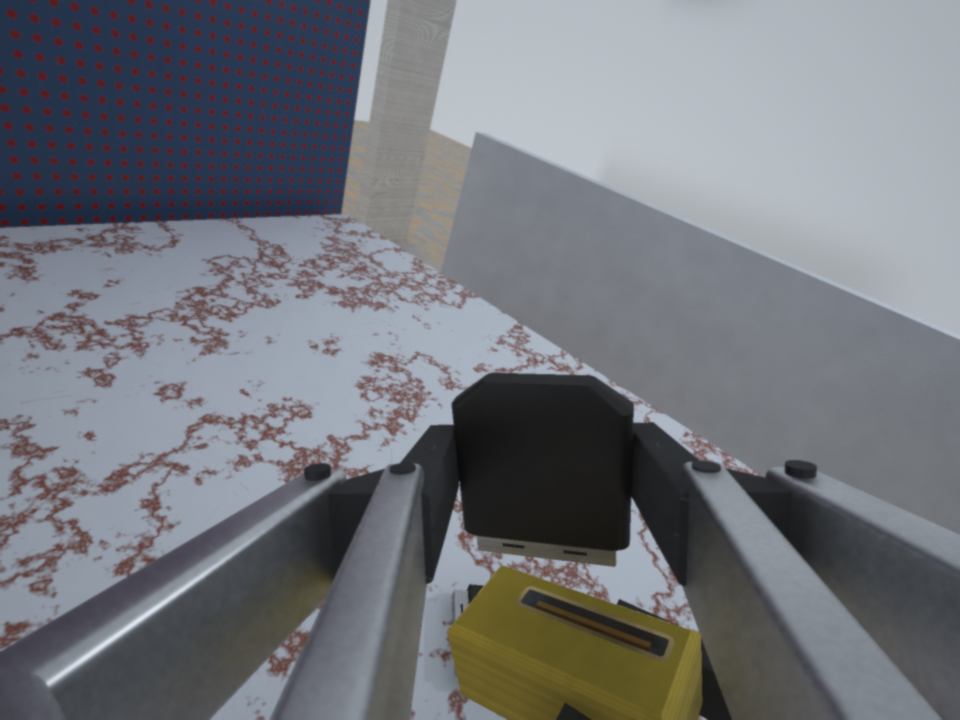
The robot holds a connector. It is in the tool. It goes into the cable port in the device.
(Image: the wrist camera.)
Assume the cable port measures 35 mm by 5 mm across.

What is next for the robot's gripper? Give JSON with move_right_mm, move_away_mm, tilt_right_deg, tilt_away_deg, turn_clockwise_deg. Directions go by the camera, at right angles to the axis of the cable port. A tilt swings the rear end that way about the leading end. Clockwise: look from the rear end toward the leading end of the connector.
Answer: {"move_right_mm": 8.5, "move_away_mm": -13.7, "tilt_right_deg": -4, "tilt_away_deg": 1, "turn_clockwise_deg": 20}
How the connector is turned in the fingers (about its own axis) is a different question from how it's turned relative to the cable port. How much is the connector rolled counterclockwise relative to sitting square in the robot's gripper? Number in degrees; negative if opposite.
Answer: -11.4
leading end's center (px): (545, 552)
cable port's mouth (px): (589, 619)
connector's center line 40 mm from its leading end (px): (539, 409)
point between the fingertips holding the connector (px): (541, 456)
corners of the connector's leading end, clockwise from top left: (481, 539), (616, 554), (616, 567), (477, 551)
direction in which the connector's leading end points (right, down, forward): [0.08, 0.94, 0.34]
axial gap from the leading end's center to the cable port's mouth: 9 mm
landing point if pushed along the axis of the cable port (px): (549, 579)
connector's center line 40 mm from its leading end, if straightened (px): (526, 409)
